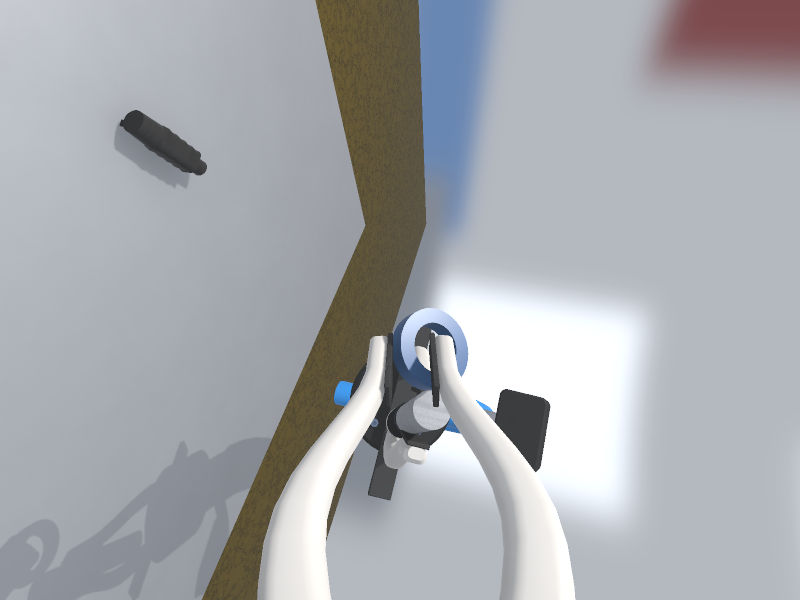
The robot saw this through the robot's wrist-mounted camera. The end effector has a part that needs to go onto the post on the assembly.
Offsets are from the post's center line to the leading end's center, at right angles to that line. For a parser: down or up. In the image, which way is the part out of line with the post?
up
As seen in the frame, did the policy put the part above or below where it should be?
Above
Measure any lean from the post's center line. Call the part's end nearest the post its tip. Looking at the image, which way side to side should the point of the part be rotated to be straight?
Right
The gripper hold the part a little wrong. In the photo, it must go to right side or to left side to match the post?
Right side
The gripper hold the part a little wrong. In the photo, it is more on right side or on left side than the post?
Left side
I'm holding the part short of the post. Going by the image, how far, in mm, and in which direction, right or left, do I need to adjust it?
4.0 mm, right
